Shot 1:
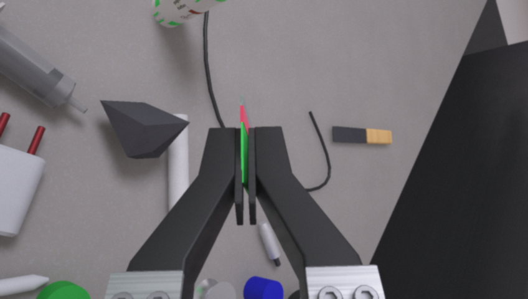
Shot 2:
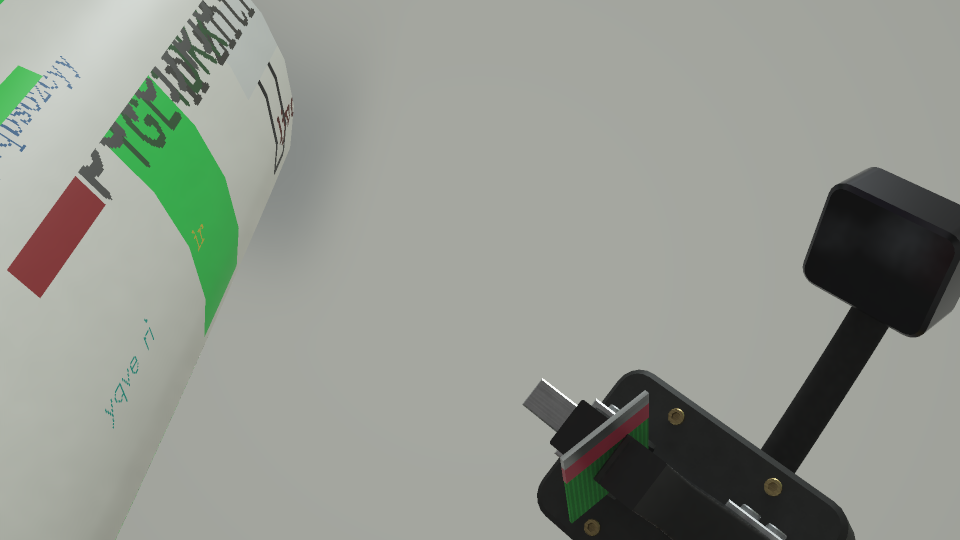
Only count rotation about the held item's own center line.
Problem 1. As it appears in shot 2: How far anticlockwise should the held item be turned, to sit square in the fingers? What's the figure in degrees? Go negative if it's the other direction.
+6

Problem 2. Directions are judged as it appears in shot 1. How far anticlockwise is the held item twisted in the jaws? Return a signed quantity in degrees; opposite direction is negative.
+6

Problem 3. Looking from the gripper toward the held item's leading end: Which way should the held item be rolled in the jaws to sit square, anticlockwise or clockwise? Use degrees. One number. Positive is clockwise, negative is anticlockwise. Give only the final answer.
+6

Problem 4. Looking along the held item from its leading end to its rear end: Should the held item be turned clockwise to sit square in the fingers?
No
